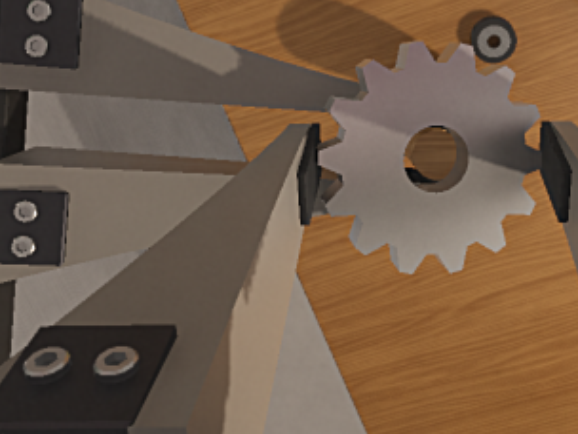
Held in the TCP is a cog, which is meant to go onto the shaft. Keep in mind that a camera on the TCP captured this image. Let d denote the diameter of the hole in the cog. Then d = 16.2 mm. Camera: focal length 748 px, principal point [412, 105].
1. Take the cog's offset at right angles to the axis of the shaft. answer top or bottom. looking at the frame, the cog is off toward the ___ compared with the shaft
top
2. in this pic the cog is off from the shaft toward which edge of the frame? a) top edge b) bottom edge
a
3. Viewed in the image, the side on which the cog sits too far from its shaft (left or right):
Left
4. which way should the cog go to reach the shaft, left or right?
right
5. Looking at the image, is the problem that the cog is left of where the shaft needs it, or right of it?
It's left of it.
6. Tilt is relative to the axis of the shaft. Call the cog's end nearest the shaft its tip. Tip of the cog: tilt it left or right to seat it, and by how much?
Right by 7°
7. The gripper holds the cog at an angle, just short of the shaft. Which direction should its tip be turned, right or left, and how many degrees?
Right, 7 degrees
